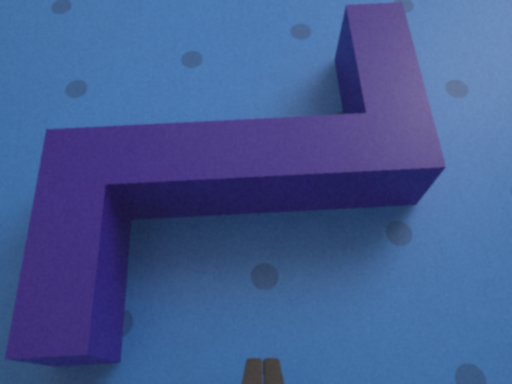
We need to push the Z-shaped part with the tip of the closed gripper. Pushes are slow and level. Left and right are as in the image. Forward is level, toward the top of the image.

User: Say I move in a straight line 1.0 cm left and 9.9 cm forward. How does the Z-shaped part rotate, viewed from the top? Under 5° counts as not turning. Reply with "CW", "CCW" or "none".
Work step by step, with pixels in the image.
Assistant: The push goes from (262, 382) to (233, 86).
In the image, it goes mostly up.
The center of mass is at (242, 169). Projected to the push's height, it's at (241, 154).
The push's line passes through the center of mass.
Pushing up, through the center of mass, slides it with almost no turn.
Answer: none

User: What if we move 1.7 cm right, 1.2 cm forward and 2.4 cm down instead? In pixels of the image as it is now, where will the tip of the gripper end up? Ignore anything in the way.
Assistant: (313, 343)
